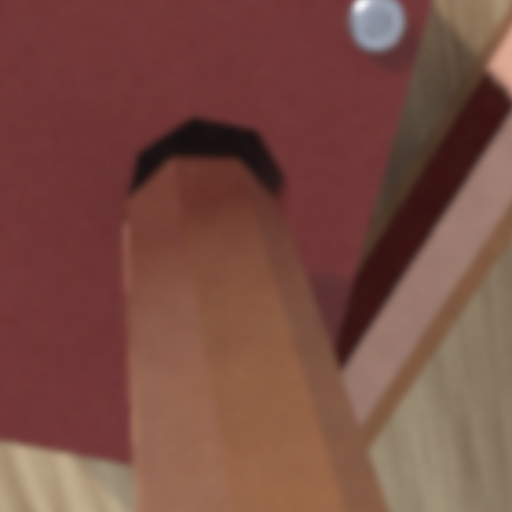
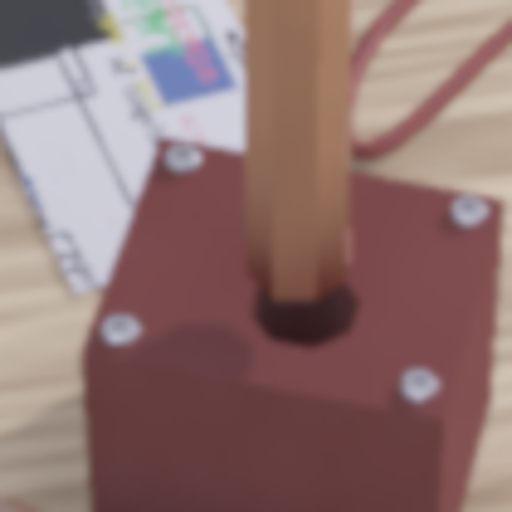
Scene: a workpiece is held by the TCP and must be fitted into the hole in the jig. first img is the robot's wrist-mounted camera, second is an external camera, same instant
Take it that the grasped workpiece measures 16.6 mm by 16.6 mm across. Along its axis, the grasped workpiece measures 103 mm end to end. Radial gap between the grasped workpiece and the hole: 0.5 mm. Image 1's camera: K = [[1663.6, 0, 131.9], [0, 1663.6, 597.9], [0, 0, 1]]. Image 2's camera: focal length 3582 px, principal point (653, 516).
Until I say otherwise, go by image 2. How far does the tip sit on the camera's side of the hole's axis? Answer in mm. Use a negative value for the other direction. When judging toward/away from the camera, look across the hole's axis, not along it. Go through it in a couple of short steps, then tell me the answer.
Image 2: tip at (297, 266), hole at (304, 307)
Image 1: tip at (201, 233), hole at (206, 200)
Let g be the gap along the axis, d the offset away from image 2's camera, and s the offset to the right in image 2
s ≈ -1.2 mm
In image 2 it looks 6.8 mm out along the axis: 0.67 g + 0.74 d = 6.8
In image 1 it looks -1.3 mm across the axis (right is positive): -0.98 d + 0.21 s = -1.3
Solving: g = 9.0 mm, d = 1.1 mm
=> -1.1
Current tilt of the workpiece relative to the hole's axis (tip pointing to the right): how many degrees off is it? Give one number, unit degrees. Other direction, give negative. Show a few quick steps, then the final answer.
Tip at (297, 266)
50 mm back along its center line: (298, 49)
If it were straight, that would be at (298, 49)
The difference has a component of 0.0 px to the left
At about 6.42 px/mm, that's 0.0 / 6.42 = 0.0 mm
Its tail end leans asin(0.0 / 50) = 0° that way
=> 0
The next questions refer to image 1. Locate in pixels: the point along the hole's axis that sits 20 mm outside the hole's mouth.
(218, 252)
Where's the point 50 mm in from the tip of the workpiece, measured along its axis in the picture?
(234, 406)
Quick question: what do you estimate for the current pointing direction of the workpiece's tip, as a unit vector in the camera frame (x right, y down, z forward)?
[-0.02, -0.48, 0.88]
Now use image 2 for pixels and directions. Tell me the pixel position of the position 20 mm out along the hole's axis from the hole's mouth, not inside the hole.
(305, 225)
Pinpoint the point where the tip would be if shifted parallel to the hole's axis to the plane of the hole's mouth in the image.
(297, 302)
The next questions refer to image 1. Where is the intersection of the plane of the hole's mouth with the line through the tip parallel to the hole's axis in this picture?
(196, 211)
